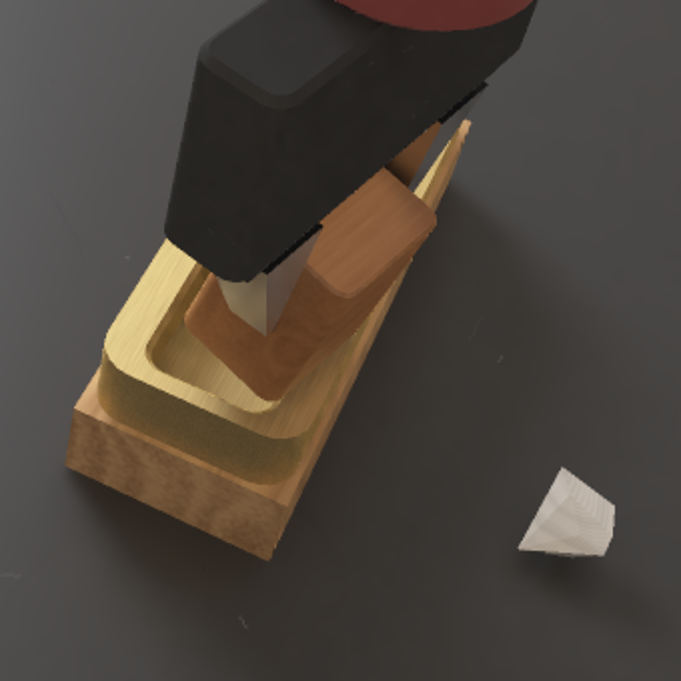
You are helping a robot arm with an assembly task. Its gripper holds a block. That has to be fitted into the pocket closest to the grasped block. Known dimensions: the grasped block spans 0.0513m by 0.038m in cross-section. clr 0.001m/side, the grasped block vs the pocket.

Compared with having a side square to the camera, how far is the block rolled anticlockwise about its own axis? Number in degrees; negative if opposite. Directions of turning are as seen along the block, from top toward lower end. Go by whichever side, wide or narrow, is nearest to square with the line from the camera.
-11.9
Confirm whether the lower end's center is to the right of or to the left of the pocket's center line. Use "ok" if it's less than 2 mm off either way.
right
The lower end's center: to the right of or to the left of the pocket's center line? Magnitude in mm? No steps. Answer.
right, 10 mm
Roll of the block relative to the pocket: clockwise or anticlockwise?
clockwise
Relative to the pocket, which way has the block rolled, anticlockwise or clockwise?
clockwise
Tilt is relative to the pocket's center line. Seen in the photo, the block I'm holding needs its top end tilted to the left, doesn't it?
Yes
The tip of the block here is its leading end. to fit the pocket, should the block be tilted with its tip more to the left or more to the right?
right
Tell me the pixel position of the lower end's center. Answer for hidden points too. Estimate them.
x=272, y=323
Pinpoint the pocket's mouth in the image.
x=239, y=326
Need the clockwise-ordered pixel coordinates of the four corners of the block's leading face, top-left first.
x=180, y=321, x=276, y=246, x=361, y=324, x=268, y=406
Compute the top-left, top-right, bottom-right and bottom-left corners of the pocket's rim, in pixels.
x=213, y=245, x=328, y=294, x=266, y=414, x=144, y=359
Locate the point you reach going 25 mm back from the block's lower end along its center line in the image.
x=304, y=275
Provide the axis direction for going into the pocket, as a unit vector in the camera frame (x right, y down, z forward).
[-0.11, 0.69, 0.72]
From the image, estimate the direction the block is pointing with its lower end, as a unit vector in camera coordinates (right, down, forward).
[-0.30, 0.62, 0.72]
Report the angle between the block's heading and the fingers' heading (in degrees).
12.0°
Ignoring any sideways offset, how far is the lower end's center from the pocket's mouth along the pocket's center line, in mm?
7 mm
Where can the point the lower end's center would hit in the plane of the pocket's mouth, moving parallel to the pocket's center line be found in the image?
x=268, y=337
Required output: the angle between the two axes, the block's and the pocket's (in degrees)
12.0°
